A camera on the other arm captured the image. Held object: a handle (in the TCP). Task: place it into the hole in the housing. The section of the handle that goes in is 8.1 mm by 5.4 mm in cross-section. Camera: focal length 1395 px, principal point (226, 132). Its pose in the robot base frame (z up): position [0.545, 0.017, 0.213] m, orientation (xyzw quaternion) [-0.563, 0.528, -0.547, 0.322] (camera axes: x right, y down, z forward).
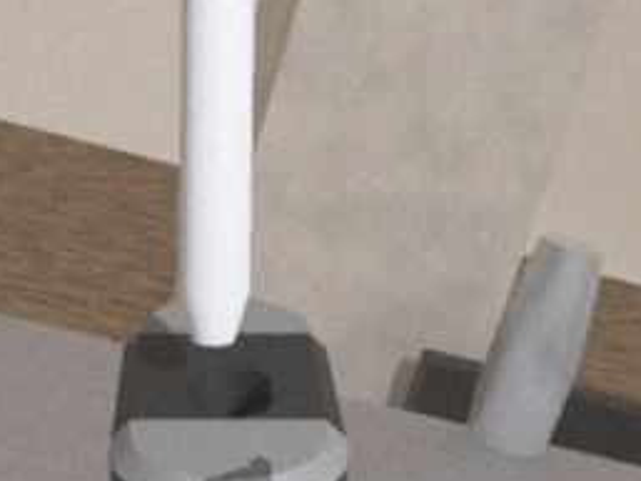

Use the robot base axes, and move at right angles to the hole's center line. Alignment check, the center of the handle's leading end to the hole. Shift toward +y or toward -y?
-y

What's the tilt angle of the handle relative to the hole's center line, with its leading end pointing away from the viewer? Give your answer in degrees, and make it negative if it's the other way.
-9

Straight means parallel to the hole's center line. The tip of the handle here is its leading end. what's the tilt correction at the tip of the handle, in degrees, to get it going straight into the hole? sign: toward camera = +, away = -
-9°
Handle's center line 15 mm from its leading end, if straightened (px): (213, 151)

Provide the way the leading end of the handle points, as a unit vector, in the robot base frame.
[-0.16, -0.24, -0.96]
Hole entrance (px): (230, 391)
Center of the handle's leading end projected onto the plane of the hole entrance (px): (212, 391)

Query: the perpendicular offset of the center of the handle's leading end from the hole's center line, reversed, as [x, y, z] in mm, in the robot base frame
[-0.2, -1.3, 0.4]

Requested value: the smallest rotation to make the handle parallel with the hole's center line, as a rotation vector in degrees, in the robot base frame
[-2, -9, 3]
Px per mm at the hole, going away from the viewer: 5.5

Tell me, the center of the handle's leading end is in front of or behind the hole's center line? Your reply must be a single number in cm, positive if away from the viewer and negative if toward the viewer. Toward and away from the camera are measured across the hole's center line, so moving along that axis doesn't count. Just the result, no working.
0.00
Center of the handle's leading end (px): (212, 337)
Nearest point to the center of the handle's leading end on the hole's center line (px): (230, 337)
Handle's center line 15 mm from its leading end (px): (215, 145)

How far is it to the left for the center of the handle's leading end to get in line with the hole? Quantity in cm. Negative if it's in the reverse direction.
-0.14

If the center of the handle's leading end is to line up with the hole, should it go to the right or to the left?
Right
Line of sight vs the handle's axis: 77°
